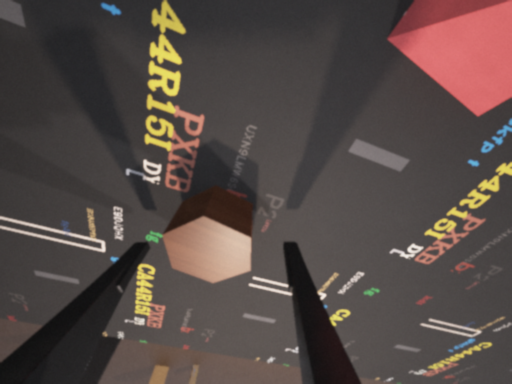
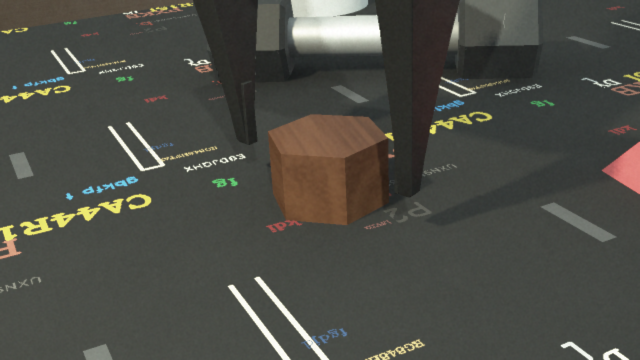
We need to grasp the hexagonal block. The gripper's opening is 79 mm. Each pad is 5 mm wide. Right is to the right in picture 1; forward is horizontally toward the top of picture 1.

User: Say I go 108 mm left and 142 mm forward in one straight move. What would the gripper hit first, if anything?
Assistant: The dumbbell
